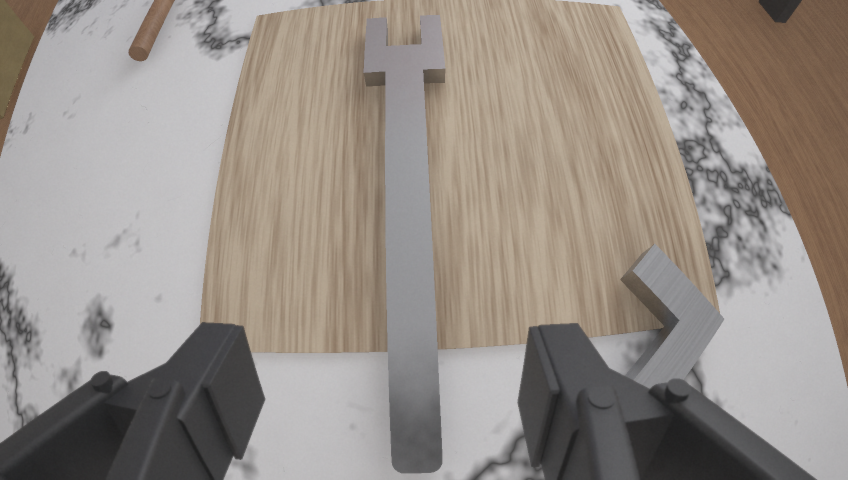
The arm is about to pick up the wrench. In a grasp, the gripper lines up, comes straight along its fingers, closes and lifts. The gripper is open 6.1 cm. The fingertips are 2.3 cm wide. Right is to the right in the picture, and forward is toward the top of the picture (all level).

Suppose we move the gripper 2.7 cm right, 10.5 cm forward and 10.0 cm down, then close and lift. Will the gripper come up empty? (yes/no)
yes
